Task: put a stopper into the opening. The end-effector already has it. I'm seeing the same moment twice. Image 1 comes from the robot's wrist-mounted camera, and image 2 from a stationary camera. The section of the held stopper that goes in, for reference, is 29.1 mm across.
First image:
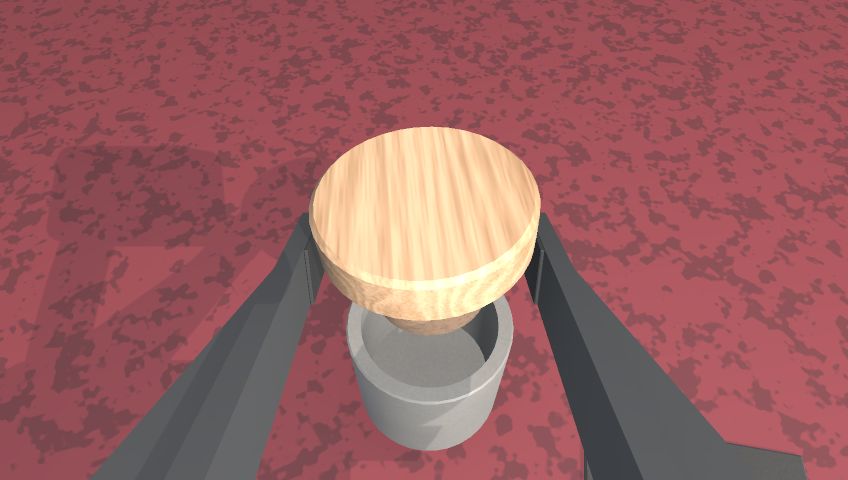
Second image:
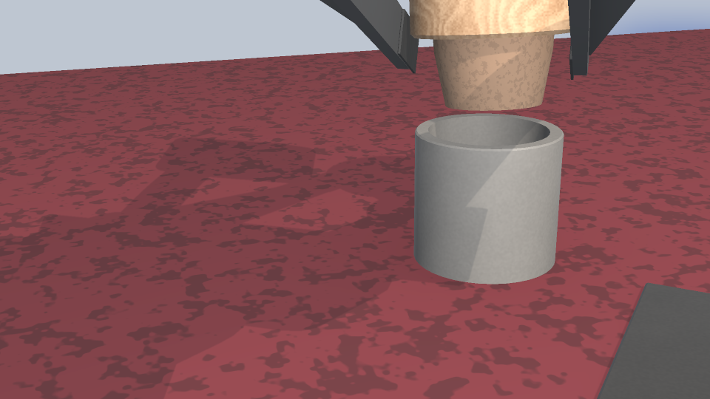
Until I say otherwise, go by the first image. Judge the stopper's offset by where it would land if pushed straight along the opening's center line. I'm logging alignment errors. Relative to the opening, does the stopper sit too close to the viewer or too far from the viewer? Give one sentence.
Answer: It sits too far from the viewer.
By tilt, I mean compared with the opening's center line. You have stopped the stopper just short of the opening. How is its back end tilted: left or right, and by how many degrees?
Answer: Left, 3°
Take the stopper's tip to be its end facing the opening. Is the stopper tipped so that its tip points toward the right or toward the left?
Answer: Its tip points toward the right.
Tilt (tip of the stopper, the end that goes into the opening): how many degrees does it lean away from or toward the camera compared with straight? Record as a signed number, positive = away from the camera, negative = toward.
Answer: -5°
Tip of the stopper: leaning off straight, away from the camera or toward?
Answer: Toward
